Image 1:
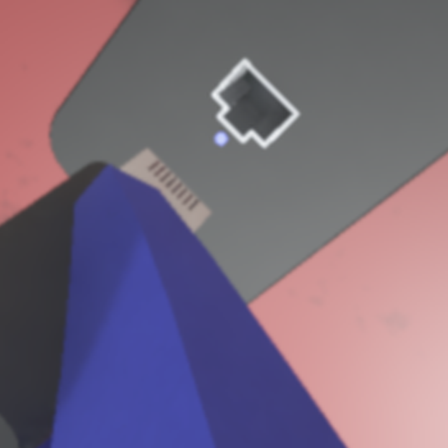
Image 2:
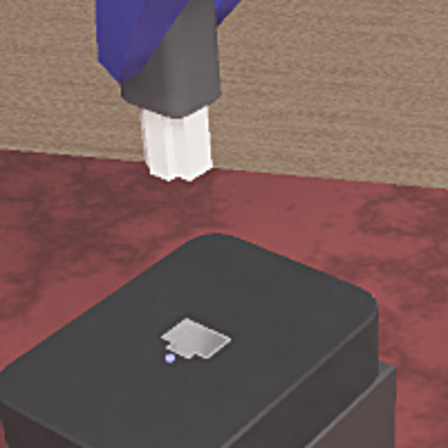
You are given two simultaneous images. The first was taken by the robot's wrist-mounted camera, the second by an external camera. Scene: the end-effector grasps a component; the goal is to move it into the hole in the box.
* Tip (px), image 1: (163, 196)
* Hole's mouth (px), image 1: (254, 104)
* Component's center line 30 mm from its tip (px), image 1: (54, 298)
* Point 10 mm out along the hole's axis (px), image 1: (238, 119)
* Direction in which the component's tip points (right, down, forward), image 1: [0.47, -0.47, 0.75]
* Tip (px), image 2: (178, 166)
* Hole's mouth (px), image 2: (196, 338)
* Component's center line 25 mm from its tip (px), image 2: (167, 49)
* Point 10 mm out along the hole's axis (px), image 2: (192, 302)
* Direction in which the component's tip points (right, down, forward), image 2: [-0.01, 0.79, 0.61]
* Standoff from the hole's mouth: 44.3 mm
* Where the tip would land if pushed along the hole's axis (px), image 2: (198, 340)
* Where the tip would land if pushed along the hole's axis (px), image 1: (257, 108)
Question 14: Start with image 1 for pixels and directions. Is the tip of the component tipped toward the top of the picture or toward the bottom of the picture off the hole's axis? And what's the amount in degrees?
Down, 1°
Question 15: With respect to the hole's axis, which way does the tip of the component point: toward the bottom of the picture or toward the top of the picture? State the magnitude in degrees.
Down, 1°
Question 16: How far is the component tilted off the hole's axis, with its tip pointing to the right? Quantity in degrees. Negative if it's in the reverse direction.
-1
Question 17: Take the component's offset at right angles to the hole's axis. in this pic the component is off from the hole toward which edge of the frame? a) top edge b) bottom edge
b
